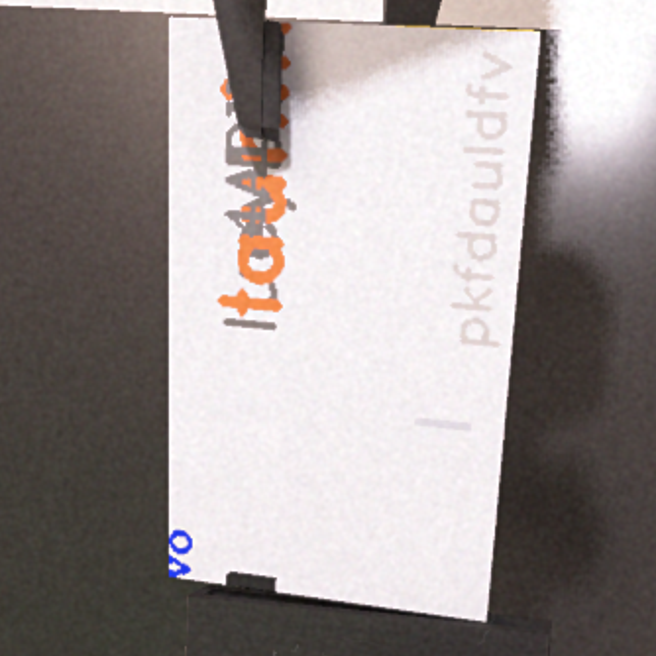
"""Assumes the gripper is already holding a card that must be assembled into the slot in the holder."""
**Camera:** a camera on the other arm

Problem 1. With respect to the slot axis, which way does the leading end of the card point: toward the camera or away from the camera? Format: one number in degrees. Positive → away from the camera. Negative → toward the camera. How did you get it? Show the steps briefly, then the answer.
If it were straight, the card would be seen about 72° from end-on
It's seen about 66° from end-on
Its tail end leans 72 - 66 = 6° toward the camera, so its leading end points away from the camera
Final answer: 6
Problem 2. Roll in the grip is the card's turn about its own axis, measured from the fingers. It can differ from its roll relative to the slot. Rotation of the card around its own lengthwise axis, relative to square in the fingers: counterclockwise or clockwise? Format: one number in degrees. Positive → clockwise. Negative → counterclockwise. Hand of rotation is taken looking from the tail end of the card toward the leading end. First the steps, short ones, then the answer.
Across its leading end, its midline runs from [178, 577] to [477, 620]
Square in the fingers, that would run from [151, 602] to [475, 594]
So it's rolled about 23° clockwise
Final answer: 23
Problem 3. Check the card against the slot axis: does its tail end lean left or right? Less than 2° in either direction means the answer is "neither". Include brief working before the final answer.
Leading end at [323, 598]
50 mm back along its center line: [337, 286]
If it were straight, that would be at [335, 288]
The difference has a component of 3.7 px right
At about 6.69 px/mm, that's 3.7 / 6.69 = 0.6 mm
Its tail end leans asin(0.6 / 50) = 1° that way, so its leading end points left
Final answer: neither
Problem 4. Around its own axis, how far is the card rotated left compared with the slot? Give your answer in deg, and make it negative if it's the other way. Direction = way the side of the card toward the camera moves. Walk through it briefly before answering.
Across its leading end, its midline runs from [178, 577] to [477, 620]
Matched to the slot, that would run from [178, 577] to [477, 620]
So it's rolled about 0°
Final answer: 0
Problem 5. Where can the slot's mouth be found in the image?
[368, 607]
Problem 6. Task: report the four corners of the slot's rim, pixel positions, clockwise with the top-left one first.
[203, 594], [213, 588], [539, 622], [537, 628]
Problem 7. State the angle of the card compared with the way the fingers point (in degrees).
6°
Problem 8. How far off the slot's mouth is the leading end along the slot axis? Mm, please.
1.3 mm
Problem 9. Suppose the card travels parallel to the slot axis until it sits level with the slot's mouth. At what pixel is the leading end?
[323, 606]
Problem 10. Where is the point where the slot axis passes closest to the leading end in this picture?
[368, 600]
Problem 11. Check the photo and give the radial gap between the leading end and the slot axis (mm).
7.3 mm
